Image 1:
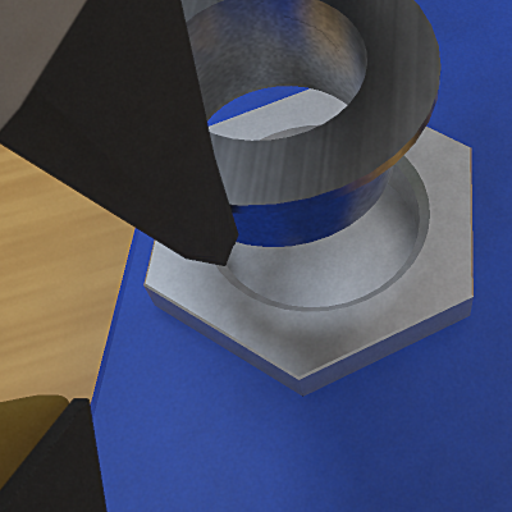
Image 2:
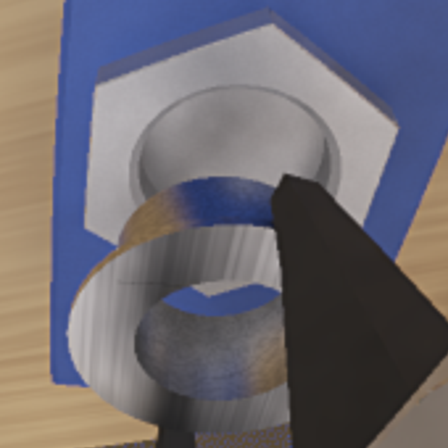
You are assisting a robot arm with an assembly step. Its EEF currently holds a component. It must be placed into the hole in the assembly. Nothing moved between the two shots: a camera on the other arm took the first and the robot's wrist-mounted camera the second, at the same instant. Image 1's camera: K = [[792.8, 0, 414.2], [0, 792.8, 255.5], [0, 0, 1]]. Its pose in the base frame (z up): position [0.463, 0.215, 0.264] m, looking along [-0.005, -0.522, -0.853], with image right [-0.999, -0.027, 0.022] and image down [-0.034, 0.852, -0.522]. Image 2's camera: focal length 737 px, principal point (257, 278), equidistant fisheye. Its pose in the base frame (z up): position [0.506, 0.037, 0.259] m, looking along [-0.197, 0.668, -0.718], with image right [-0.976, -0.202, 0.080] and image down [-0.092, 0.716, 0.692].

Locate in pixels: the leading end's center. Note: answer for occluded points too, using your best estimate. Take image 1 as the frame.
(282, 151)
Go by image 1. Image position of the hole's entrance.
(317, 211)
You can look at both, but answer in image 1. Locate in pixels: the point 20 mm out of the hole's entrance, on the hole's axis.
(307, 147)
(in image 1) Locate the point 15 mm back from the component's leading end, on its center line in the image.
(270, 91)
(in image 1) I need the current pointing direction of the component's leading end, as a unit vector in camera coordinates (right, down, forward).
[-0.02, 0.52, 0.85]
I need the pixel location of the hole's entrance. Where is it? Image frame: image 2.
(235, 178)
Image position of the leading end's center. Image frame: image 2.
(219, 260)
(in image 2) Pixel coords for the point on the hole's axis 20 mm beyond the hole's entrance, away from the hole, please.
(241, 240)
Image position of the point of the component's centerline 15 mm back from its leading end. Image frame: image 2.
(223, 318)
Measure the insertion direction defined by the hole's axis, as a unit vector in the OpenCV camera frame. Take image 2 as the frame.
[-0.08, -0.69, 0.72]
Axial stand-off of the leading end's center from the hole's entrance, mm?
23 mm
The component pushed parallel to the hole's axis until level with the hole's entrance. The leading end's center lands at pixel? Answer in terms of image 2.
(215, 188)
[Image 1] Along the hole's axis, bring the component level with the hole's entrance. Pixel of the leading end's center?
(296, 224)
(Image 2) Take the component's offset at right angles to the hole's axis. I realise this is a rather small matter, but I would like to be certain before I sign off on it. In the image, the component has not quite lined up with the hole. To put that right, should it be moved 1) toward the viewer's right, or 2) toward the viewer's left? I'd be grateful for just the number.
1
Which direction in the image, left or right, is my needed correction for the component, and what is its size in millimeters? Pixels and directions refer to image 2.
Right, 5 mm
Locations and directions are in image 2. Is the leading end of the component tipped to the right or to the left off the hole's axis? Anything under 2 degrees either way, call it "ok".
ok
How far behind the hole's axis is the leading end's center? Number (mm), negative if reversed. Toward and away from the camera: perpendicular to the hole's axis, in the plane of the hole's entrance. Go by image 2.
2
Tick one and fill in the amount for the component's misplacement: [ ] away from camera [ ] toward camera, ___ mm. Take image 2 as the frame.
Away from camera, 2 mm
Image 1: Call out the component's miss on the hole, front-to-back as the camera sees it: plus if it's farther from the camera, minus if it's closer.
-2 mm
